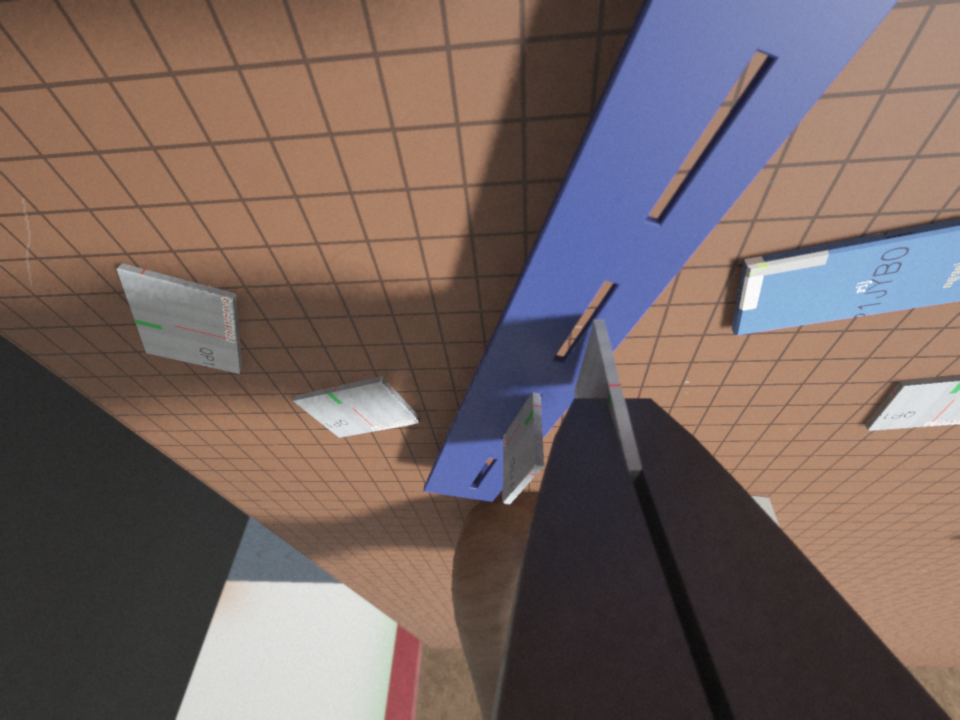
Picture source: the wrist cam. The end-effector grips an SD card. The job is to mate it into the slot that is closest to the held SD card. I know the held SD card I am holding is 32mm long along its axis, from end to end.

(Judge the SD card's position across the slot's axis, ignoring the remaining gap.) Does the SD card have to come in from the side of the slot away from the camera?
Yes
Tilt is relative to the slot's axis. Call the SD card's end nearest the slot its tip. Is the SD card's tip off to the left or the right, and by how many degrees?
The left, 3°
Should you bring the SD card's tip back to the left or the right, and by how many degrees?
The right, 3°
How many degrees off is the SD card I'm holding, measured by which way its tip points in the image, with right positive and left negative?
-3°
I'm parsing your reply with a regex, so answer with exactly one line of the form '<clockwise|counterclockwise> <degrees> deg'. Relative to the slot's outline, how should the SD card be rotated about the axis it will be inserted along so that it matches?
clockwise 16 deg
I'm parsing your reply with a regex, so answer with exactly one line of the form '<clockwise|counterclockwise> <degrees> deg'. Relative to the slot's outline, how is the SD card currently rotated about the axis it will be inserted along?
counterclockwise 16 deg
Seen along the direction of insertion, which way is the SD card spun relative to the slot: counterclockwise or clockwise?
It's spun counterclockwise.
